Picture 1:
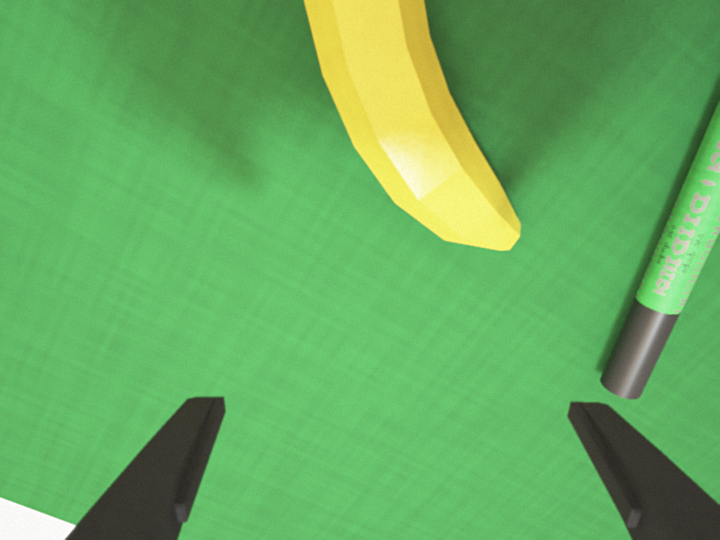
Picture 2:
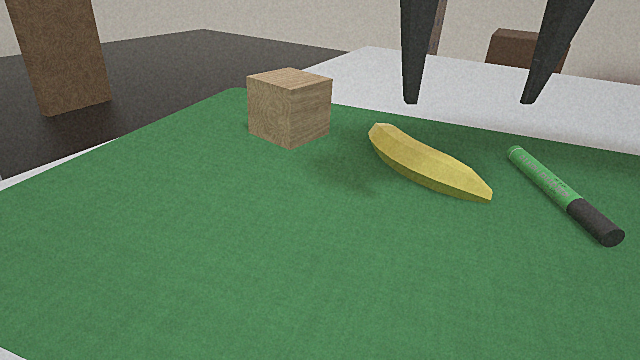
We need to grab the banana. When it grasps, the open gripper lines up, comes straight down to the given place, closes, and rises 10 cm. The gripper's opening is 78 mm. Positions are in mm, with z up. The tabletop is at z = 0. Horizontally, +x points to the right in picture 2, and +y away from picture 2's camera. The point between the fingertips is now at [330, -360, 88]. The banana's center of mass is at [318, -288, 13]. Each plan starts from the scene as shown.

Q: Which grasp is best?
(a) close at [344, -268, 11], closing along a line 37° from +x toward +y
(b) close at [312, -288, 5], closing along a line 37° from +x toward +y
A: (b)

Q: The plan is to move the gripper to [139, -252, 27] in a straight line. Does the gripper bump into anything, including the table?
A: Yes

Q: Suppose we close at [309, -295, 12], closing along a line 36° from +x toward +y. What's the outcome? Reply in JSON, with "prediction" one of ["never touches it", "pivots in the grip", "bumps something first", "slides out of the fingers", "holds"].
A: {"prediction": "holds"}
